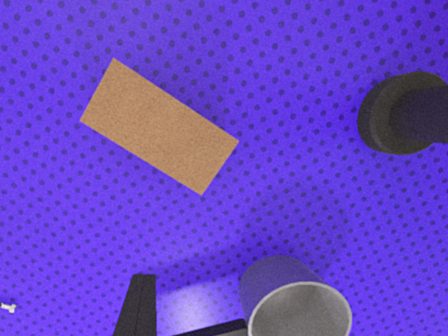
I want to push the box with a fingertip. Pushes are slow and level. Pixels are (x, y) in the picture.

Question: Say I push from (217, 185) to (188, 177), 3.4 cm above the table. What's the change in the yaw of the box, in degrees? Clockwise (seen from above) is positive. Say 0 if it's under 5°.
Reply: 10
